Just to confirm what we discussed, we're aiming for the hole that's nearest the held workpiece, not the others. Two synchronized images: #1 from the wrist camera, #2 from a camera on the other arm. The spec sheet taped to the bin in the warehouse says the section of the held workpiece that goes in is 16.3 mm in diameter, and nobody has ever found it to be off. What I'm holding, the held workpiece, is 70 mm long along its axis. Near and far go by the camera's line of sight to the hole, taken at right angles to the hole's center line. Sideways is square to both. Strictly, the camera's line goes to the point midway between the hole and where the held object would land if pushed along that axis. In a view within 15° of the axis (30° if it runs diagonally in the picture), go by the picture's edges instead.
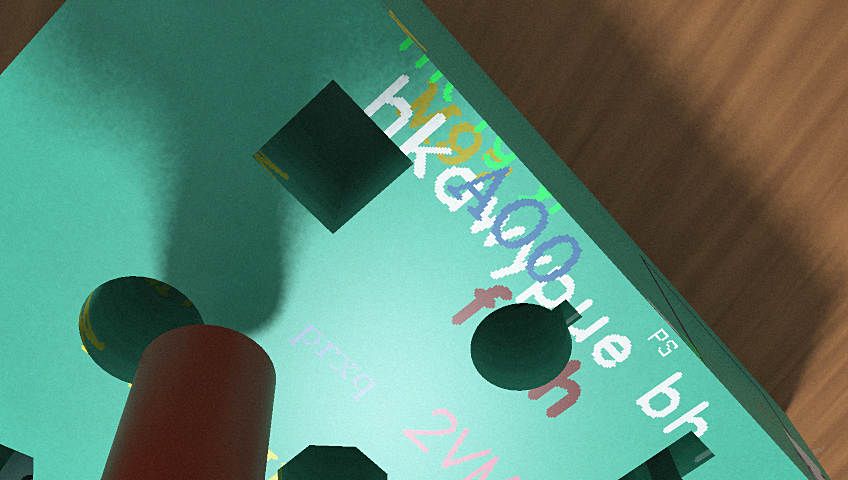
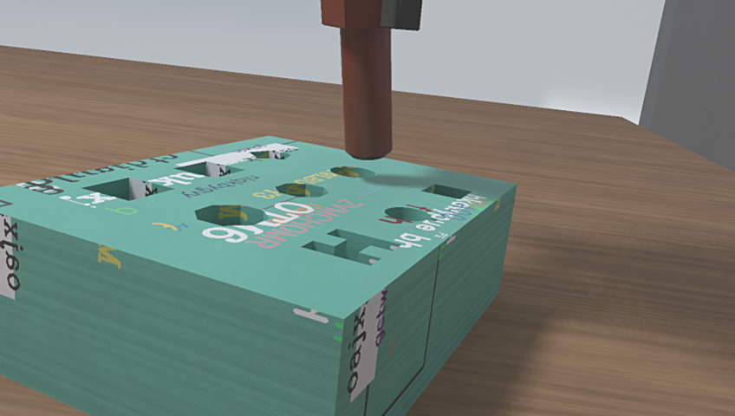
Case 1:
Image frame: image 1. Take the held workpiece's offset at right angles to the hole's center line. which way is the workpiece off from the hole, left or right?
right
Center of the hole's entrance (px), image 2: (353,172)
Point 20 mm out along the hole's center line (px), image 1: (85,424)
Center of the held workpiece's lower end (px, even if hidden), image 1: (210,366)
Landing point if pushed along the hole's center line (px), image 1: (226,329)
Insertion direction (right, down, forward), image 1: [0.00, -0.41, 0.91]
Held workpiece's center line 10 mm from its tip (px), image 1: (197,425)
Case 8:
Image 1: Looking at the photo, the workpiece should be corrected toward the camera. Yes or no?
No
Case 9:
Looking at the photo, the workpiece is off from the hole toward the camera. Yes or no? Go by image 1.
Yes
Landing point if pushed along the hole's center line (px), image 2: (366,179)
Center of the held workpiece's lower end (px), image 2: (368,154)
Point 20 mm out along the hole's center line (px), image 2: (358,116)
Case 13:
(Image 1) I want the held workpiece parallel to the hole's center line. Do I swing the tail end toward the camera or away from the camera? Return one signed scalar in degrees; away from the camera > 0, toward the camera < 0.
-6
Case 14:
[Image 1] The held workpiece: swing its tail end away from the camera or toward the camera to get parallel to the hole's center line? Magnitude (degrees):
Toward, 6°
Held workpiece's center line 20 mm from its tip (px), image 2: (367,96)
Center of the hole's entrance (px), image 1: (142,333)
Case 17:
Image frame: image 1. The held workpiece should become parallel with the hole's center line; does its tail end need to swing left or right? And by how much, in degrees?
Left, 8°
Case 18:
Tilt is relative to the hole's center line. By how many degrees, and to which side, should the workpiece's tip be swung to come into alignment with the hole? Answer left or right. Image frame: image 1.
8 degrees, right
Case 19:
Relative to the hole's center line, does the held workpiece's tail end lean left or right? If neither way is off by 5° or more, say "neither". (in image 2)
Left
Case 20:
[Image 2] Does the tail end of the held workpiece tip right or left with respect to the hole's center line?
Left
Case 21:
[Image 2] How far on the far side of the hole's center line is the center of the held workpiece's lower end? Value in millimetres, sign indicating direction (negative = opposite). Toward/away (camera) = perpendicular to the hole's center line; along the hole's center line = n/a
-10.1
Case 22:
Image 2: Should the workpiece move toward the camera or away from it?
away
